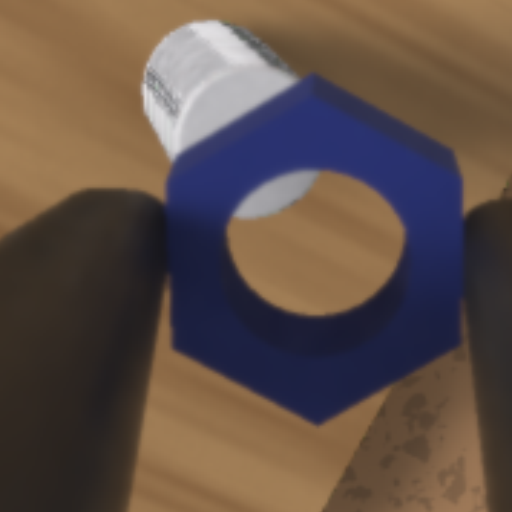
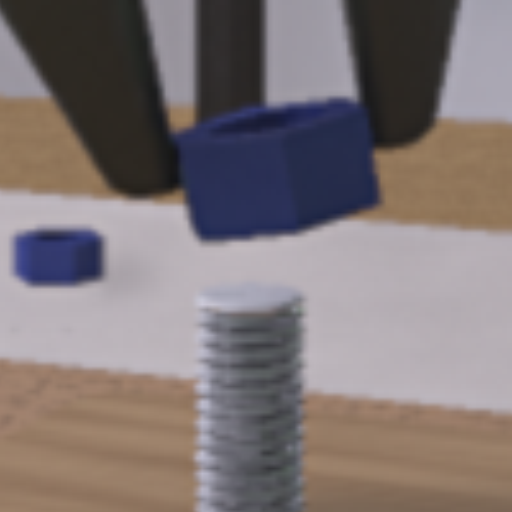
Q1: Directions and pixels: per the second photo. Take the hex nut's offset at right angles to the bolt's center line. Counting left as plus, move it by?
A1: 3 mm
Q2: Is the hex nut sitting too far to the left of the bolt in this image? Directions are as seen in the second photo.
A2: No
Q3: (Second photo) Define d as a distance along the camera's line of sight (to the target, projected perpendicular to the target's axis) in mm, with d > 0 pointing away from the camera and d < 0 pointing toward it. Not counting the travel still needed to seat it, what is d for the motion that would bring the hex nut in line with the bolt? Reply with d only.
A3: 3
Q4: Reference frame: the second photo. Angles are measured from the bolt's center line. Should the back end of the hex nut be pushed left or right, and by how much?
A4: Right, 11°
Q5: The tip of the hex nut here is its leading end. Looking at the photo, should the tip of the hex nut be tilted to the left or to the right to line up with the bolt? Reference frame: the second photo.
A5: To the left.
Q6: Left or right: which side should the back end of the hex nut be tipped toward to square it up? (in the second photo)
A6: Right
